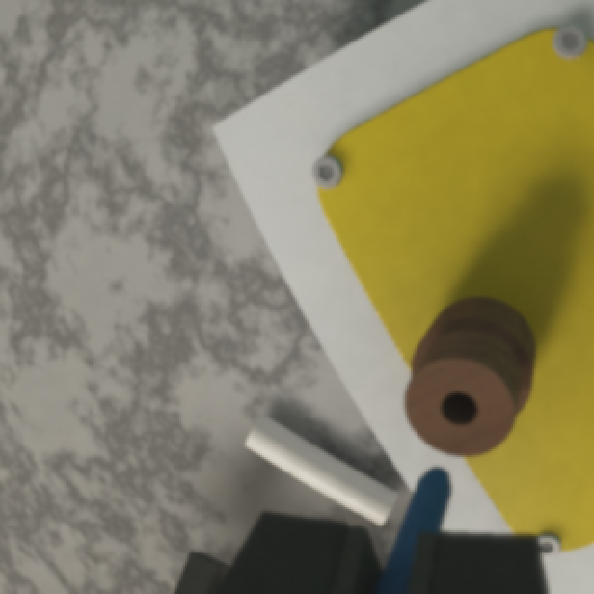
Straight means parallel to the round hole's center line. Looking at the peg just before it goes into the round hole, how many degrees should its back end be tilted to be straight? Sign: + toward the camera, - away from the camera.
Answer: +3.7°

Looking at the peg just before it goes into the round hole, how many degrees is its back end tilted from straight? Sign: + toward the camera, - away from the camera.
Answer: -3.7°

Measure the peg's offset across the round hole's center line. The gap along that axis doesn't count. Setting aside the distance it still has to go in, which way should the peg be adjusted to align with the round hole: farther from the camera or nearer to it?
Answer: Farther

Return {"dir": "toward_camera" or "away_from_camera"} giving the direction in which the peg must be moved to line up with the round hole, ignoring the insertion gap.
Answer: {"dir": "away_from_camera"}

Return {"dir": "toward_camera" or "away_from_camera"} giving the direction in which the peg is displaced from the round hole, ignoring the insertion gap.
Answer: {"dir": "toward_camera"}
